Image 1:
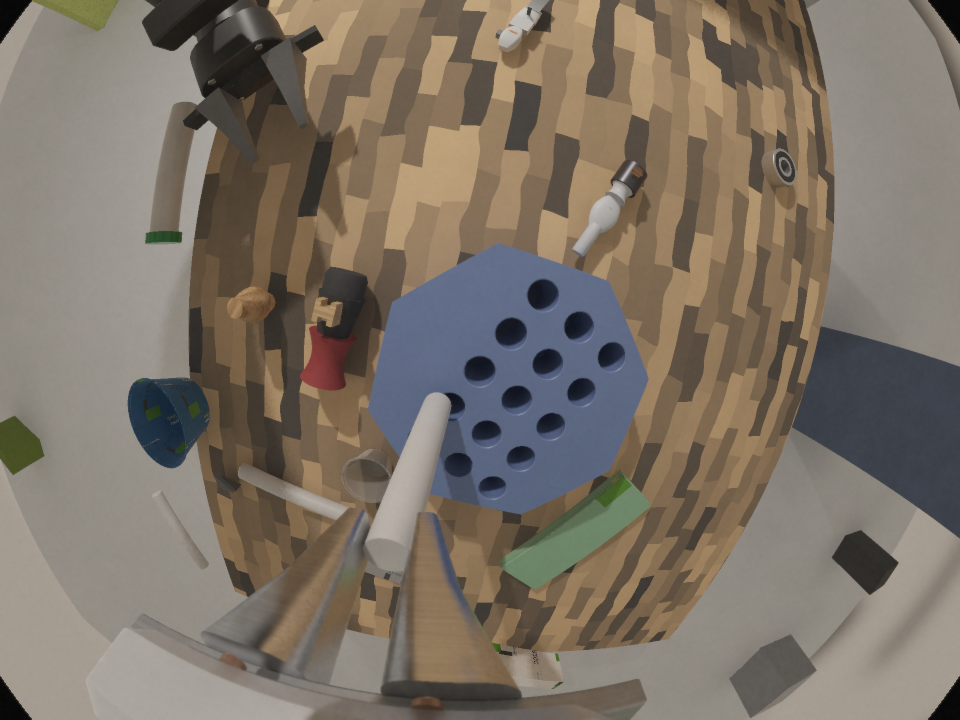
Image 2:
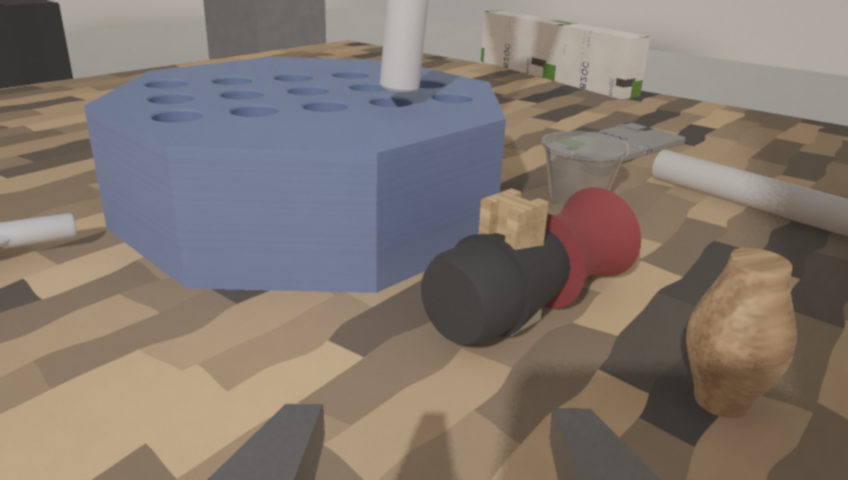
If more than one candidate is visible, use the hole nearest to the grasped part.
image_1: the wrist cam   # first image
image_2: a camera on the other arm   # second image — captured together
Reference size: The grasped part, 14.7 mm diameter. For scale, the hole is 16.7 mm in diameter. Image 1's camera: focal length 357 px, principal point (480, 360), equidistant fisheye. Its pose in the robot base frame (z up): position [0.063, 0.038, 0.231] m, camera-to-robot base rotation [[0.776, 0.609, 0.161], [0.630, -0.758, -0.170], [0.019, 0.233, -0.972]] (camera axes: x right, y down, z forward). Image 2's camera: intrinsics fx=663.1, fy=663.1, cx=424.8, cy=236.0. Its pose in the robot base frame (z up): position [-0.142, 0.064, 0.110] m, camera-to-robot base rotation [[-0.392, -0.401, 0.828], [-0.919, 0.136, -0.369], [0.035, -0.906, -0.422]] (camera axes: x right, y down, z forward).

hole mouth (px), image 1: (449, 407)
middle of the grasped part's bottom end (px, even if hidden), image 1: (437, 404)
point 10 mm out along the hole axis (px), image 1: (448, 414)
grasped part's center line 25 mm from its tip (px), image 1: (430, 426)
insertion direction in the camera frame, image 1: [-0.02, -0.23, 0.97]
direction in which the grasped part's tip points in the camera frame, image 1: [0.03, -0.30, 0.95]
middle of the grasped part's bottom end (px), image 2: (399, 88)
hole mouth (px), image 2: (391, 101)
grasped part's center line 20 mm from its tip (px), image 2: (404, 33)
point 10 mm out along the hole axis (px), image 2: (391, 75)
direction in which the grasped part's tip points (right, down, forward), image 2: [-0.12, 0.92, 0.38]
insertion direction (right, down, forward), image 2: [-0.04, 0.91, 0.42]
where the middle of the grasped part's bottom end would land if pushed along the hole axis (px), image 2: (398, 105)
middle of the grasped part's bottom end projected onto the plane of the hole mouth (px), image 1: (438, 400)

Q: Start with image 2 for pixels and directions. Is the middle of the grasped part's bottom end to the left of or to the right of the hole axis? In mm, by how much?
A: 3 mm right

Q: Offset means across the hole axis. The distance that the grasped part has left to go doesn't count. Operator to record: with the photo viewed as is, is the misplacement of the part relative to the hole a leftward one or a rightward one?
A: Rightward

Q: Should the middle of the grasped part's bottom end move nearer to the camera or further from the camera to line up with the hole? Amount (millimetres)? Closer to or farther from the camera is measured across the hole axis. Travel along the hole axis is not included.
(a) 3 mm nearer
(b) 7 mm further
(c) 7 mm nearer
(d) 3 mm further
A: b

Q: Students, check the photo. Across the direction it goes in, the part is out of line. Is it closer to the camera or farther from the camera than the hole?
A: Closer

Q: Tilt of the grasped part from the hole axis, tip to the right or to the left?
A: left

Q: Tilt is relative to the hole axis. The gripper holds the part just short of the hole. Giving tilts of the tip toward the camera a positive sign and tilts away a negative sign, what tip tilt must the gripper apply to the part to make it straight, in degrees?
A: -2°

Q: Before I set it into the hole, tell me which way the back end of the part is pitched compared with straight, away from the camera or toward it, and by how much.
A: Away from the camera by 2°
